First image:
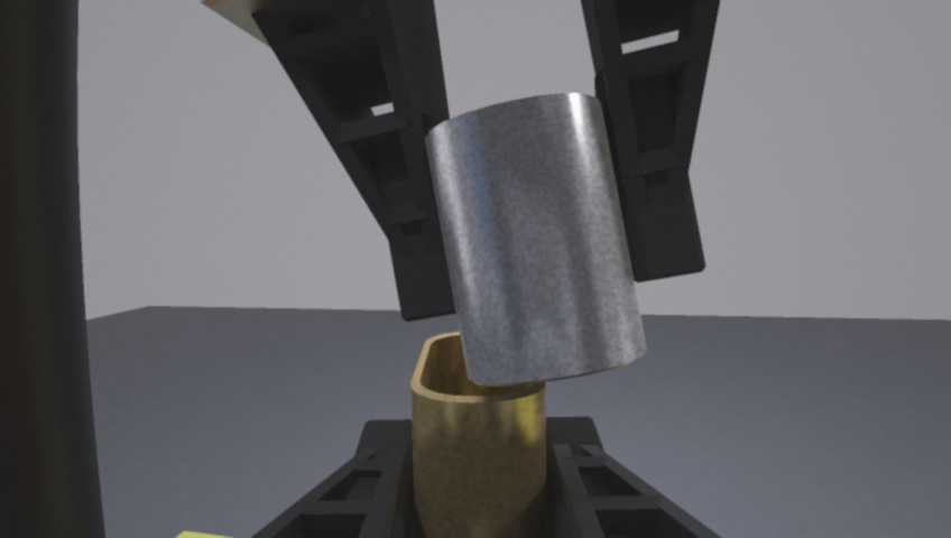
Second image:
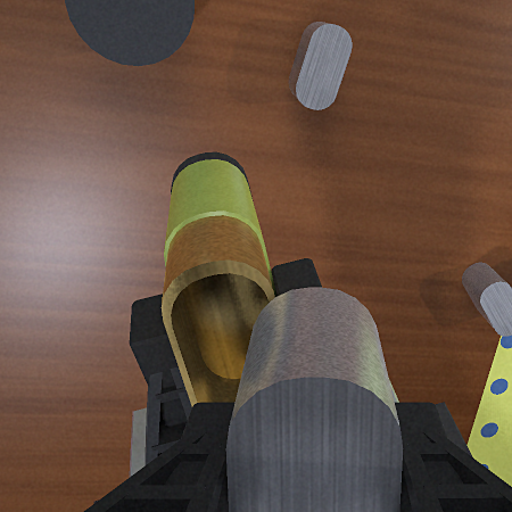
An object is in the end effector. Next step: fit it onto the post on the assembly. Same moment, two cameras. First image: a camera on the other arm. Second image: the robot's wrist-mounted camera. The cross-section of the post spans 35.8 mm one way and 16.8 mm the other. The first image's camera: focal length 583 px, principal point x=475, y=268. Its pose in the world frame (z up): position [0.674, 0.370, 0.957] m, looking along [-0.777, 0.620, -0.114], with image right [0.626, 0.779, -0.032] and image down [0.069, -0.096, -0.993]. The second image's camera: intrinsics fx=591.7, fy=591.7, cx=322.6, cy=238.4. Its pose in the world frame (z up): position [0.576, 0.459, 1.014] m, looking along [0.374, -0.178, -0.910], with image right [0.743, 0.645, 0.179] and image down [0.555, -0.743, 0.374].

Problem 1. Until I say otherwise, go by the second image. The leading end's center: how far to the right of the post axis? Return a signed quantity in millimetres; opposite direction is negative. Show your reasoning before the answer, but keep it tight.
Leading end at x=314, y=400, post at x=235, y=363
Gap along the axis ≈ 3.2 mm
Pushed straight on, it lands at x=311, y=388
Its miss has a component of 69.3 px to the right
Scale that way ≈ 6.31 px/mm
Offset = 69.3 / 6.31 = 11.0 mm
Answer: +11.0
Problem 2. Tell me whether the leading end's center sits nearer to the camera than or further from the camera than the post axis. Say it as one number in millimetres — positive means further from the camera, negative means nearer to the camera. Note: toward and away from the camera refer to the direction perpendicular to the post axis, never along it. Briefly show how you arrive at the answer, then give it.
The second image: leading end at x=314, y=400, post at x=235, y=363
The first image: leading end at x=561, y=351, post at x=477, y=359
Let g be the gap along the axis, d the offset away from the second image's camera, and s the offset to the right in the second image
s ≈ 11.0 mm
In the second image it looks 7.3 mm out along the axis: 0.56 g + 0.83 d - 0.09 s = 7.3
In the first image it looks 0.8 mm out along the axis: 0.96 g - 0.27 d - 0.01 s = 0.8
Solving: g = 3.2 mm, d = 7.9 mm
Answer: +7.9
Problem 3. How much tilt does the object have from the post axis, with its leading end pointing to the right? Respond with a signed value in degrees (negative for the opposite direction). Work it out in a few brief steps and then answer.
Leading end at x=314, y=400
20 mm back along its center line: x=314, y=486
If it were straight, that would be at x=343, y=497
The difference has a component of 26.1 px to the left
At about 7.89 px/mm, that's 26.1 / 7.89 = 3.3 mm
Its tail end leans asin(3.3 / 20) = 9° that way, so its leading end points to the right
Answer: +9
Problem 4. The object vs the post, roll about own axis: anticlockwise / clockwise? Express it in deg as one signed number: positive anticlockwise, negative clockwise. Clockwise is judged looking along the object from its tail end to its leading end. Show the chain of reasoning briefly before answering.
Across its leading end, its midline runs from x=253, y=400 to x=376, y=400
Matched to the post, that would run from x=254, y=411 to x=375, y=389
So it's rolled about 11° clockwise
Answer: -11
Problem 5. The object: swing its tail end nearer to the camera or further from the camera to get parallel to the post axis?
further
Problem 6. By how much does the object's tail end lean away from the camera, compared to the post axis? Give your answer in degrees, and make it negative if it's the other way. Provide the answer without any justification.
-8
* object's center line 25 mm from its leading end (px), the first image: x=526, y=157
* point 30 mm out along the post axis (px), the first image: x=474, y=143
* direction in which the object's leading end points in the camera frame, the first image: [0.18, 0.98, -0.02]
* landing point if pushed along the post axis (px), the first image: x=561, y=375
